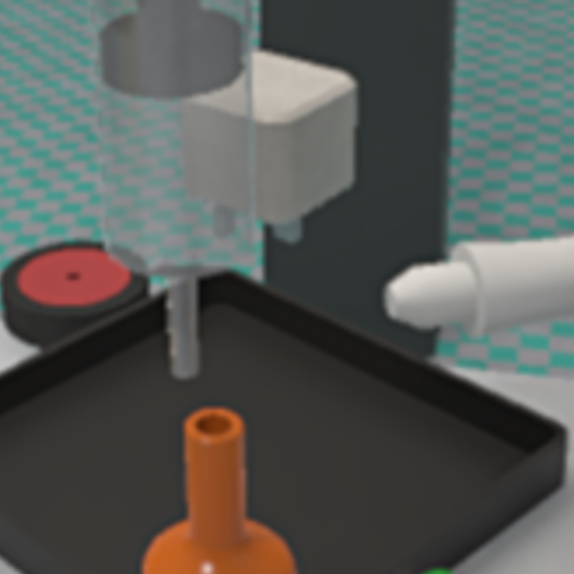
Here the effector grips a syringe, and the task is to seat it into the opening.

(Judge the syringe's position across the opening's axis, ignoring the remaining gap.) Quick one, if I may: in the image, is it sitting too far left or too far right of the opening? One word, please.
left
